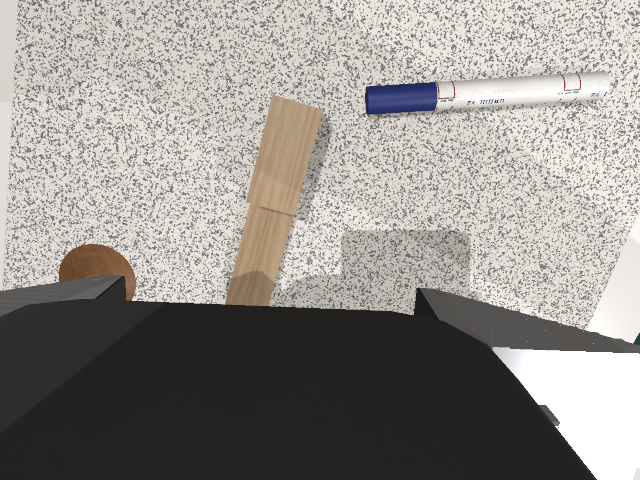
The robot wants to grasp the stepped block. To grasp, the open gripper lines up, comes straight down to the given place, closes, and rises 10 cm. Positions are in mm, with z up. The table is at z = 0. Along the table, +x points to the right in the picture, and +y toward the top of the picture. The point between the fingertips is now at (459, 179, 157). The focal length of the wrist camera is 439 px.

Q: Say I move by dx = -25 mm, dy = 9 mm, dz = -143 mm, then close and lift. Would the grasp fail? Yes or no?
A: No

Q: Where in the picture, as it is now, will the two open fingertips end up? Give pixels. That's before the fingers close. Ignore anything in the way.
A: (179, 194) and (323, 201)

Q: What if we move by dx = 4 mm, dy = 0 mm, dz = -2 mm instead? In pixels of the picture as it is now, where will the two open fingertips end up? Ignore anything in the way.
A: (144, 297) and (426, 309)

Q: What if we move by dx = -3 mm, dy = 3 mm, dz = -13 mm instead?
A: (131, 275) and (395, 286)

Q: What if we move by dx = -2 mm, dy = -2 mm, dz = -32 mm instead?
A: (156, 271) and (389, 280)

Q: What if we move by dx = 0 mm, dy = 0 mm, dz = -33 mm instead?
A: (162, 265) and (394, 275)

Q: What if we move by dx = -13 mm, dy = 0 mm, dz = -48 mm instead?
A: (142, 253) and (356, 263)

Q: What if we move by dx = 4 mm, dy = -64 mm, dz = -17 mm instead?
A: (176, 438) and (405, 445)

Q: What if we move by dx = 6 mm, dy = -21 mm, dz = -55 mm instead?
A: (197, 295) and (396, 303)
